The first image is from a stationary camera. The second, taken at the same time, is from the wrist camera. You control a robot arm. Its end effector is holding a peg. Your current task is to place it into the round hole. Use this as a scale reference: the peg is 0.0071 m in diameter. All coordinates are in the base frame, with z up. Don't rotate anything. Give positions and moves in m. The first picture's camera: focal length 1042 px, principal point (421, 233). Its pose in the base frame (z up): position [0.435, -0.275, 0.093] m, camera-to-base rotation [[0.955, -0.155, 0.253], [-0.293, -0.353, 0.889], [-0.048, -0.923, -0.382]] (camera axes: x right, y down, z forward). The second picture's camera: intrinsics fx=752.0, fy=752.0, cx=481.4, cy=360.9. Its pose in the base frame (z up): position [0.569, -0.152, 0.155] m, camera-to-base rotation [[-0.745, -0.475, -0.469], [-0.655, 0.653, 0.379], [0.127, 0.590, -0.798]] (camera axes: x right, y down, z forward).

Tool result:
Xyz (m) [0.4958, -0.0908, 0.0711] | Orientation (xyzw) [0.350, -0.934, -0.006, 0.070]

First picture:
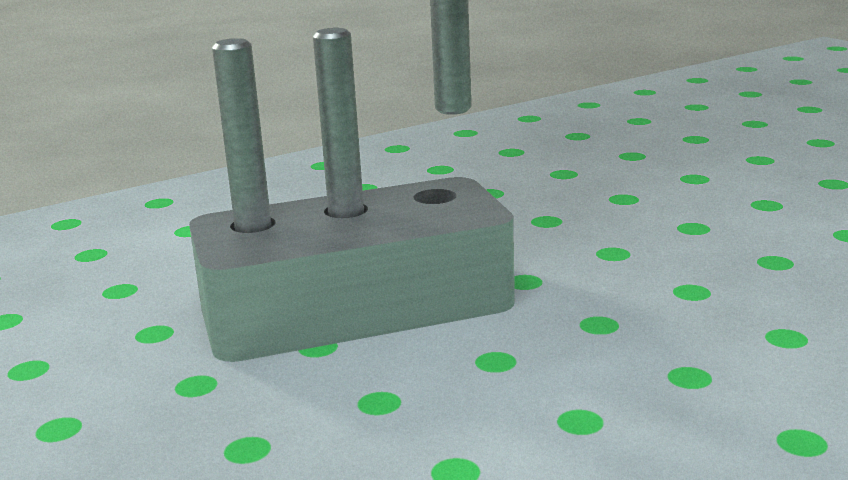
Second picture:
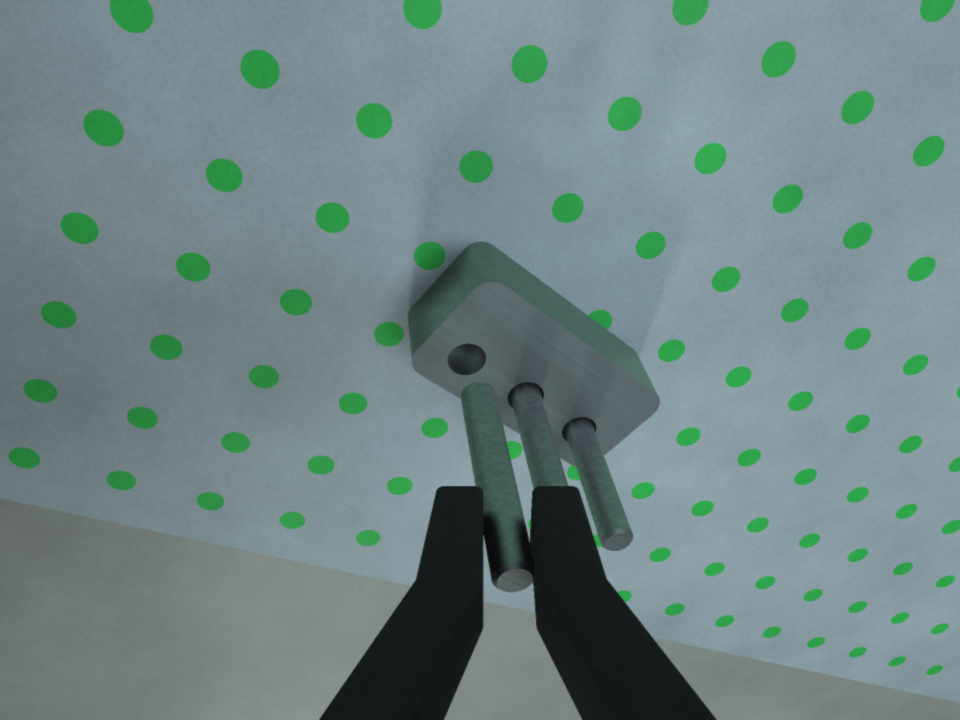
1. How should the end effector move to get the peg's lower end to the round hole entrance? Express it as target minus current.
[-0.0033, 0.0040, -0.0186]
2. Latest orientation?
[0.350, -0.934, -0.006, 0.070]
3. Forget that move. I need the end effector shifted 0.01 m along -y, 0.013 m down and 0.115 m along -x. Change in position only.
[-0.1150, -0.0100, -0.0130]
